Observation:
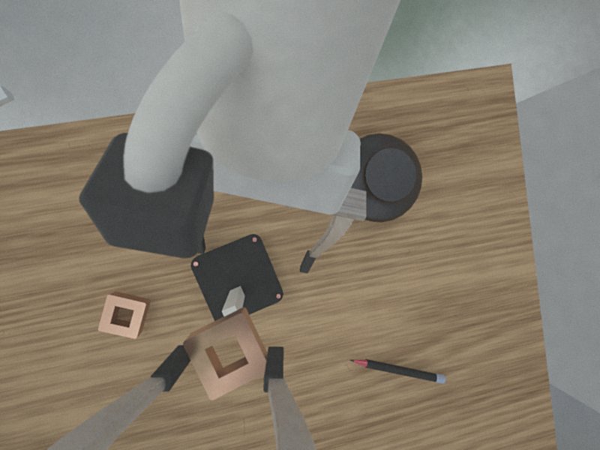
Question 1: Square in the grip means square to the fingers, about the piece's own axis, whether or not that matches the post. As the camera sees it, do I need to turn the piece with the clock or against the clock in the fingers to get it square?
with

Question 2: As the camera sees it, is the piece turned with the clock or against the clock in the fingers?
against

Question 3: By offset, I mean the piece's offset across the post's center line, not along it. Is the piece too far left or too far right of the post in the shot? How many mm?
Right, 5 mm

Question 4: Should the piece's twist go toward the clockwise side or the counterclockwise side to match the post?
clockwise

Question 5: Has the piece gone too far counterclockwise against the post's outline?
Yes

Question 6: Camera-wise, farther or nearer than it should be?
Nearer
